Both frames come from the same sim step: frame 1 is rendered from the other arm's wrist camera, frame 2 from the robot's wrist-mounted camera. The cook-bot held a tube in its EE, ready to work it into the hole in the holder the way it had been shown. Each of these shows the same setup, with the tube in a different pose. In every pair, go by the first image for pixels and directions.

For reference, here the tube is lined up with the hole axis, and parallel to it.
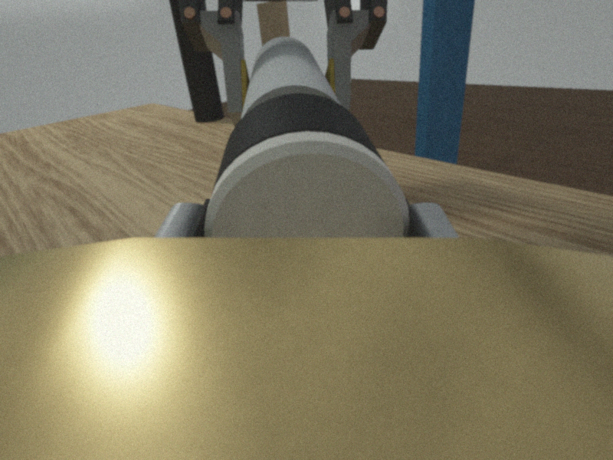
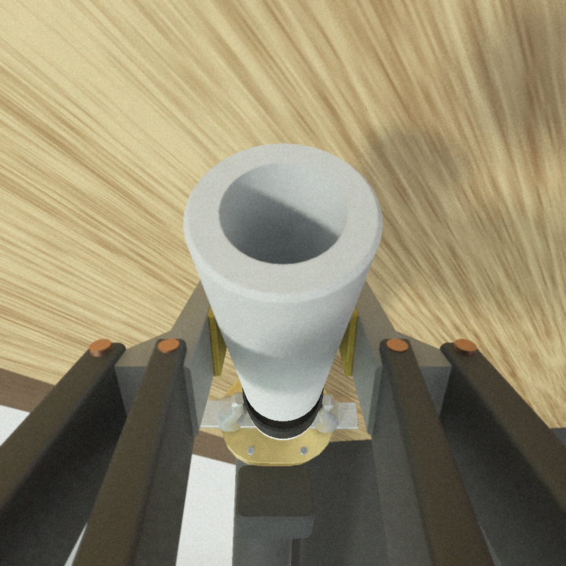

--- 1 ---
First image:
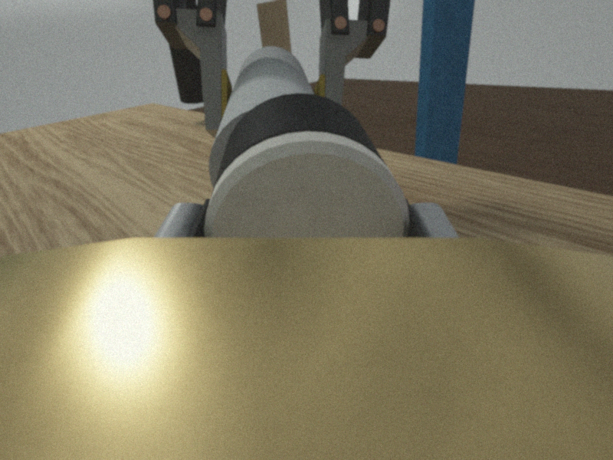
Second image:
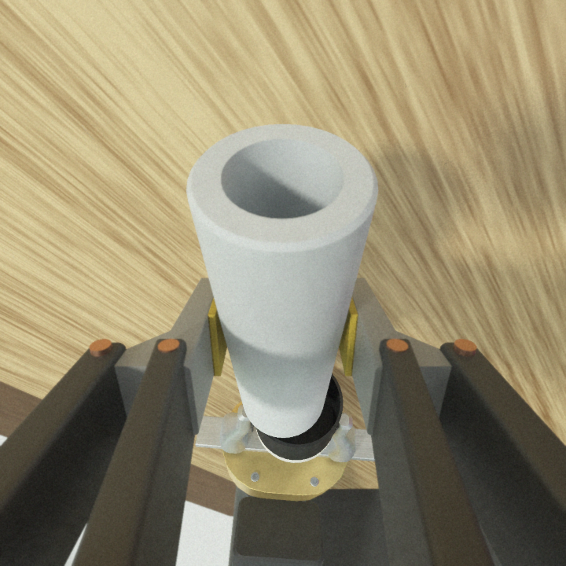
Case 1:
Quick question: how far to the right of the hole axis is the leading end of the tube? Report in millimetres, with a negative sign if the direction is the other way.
-6.3

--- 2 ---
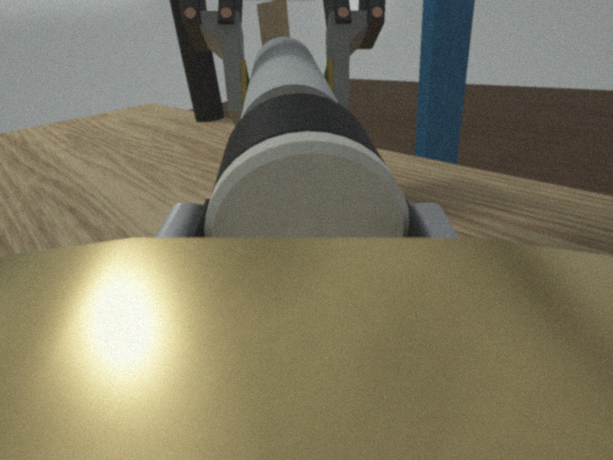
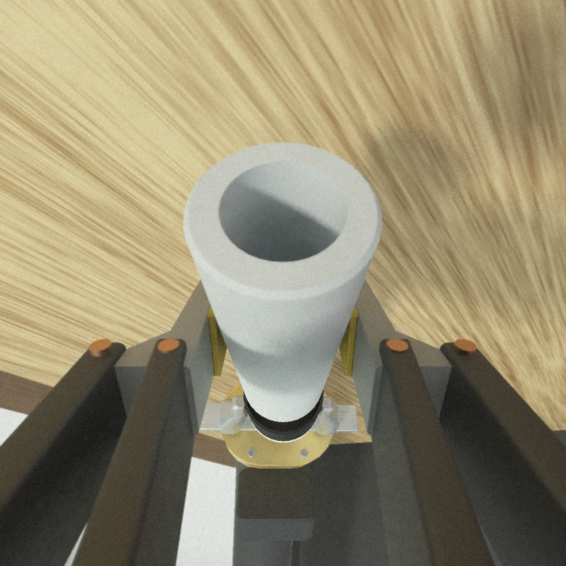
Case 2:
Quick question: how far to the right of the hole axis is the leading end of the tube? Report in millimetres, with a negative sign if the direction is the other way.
-0.2

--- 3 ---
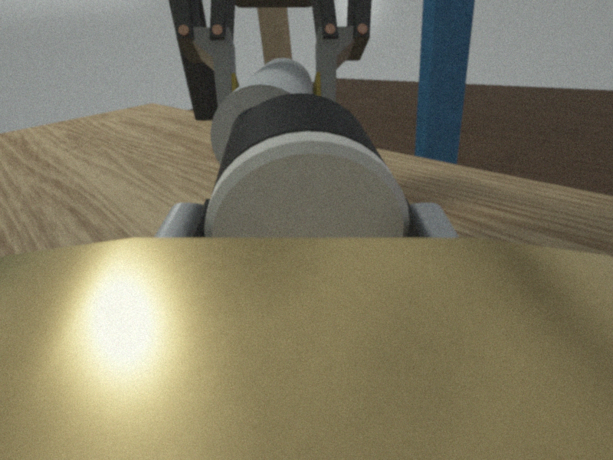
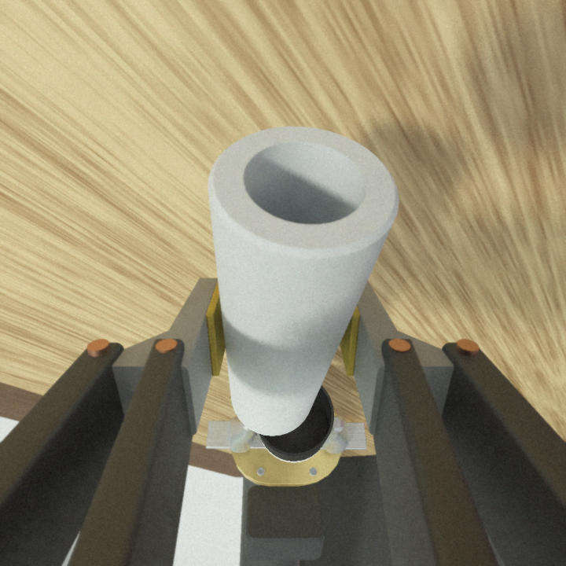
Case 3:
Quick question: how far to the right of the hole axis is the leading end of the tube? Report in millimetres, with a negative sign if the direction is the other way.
-10.4

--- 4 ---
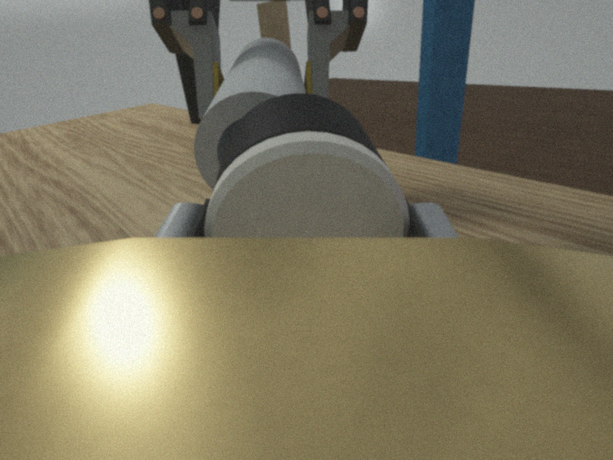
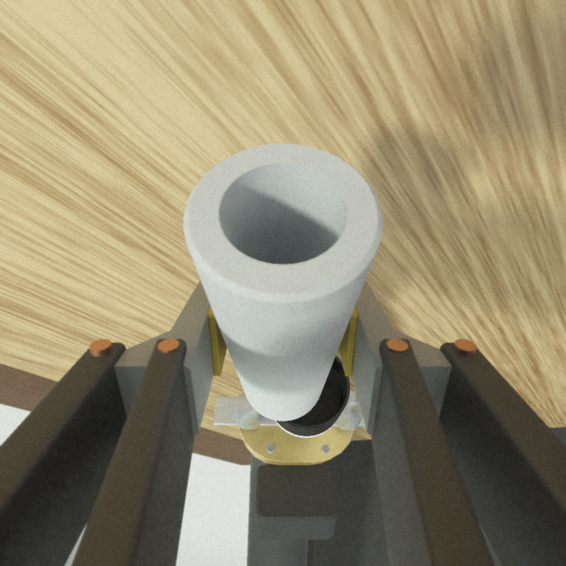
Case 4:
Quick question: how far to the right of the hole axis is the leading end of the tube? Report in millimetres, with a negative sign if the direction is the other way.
-11.7

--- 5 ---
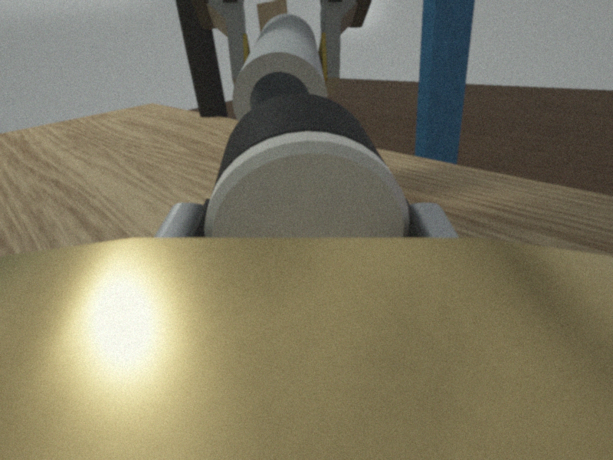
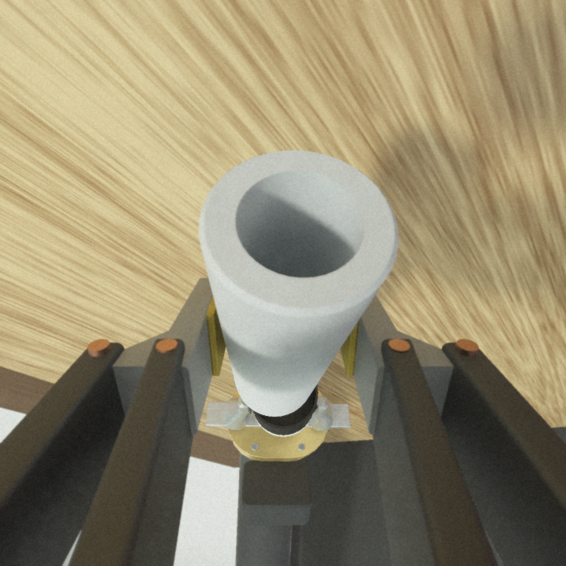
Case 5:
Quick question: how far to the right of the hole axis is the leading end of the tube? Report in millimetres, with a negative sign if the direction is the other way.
-3.7
